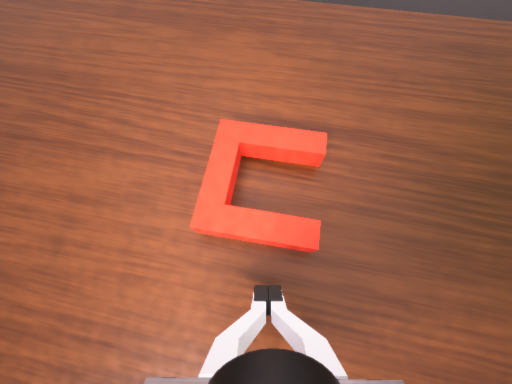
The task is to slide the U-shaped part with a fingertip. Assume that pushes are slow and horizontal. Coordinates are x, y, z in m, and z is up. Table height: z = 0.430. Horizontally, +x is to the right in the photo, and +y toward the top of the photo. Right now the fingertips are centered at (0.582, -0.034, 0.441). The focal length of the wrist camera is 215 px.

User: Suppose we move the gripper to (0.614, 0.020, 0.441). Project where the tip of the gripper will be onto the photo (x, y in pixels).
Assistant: (302, 224)

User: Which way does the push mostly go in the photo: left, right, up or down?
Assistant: up

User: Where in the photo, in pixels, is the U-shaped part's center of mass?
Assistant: (253, 180)

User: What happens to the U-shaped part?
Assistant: It slides, and turns counterclockwise by about 15° (seen from above).
